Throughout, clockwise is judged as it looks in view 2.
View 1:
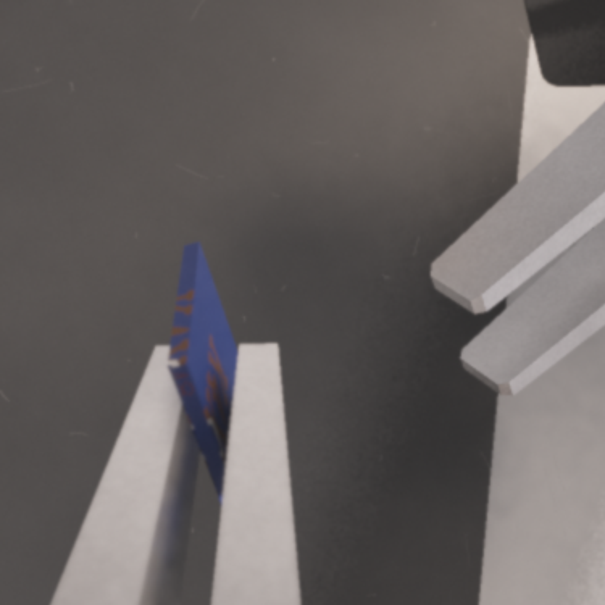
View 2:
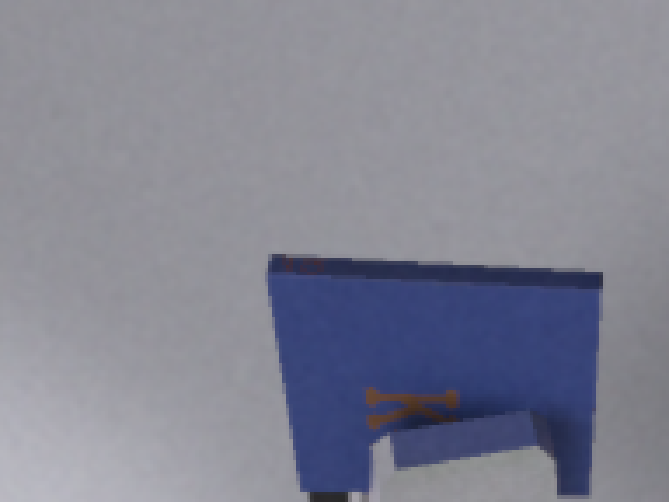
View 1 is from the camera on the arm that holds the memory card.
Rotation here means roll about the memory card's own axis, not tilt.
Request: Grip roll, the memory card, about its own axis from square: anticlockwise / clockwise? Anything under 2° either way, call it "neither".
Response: Clockwise
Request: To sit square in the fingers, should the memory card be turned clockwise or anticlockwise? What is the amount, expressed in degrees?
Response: 14° anticlockwise
